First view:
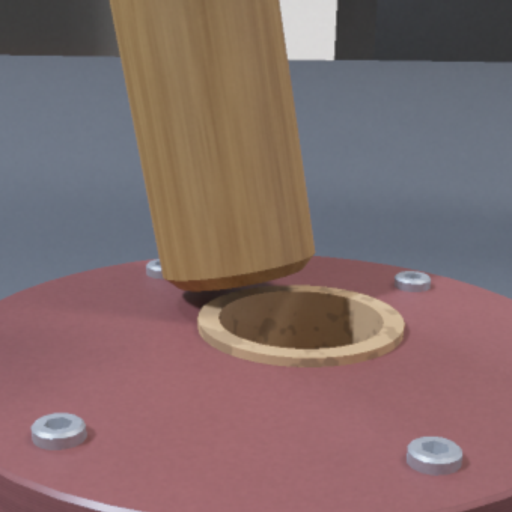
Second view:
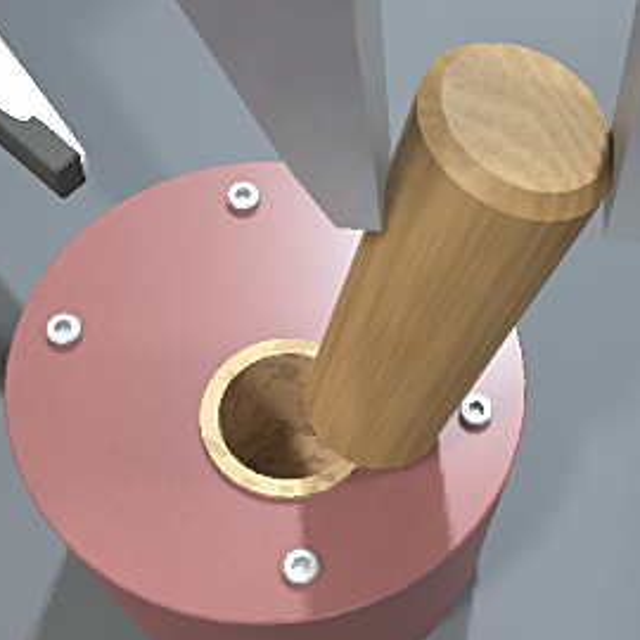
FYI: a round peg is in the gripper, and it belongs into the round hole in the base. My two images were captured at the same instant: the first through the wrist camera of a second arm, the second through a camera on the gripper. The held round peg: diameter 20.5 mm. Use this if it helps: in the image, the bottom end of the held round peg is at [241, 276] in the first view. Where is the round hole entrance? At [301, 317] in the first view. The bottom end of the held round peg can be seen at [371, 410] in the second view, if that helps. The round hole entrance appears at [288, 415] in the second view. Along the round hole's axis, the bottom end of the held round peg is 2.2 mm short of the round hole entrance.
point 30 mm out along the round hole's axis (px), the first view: [311, 62]
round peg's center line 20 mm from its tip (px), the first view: [215, 120]
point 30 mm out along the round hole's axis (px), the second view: [271, 299]
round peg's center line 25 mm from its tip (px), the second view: [422, 314]
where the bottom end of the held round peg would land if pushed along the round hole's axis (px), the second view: [370, 417]
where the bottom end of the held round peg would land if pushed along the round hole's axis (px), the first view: [241, 292]
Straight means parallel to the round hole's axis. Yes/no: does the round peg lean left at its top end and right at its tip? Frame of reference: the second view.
no
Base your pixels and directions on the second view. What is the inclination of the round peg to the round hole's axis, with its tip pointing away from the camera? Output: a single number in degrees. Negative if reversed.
-0.9
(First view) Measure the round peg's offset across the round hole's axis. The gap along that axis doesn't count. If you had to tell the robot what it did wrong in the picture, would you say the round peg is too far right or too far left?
I'd say it's too far left.
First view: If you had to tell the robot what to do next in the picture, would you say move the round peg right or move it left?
I'd say move it right.
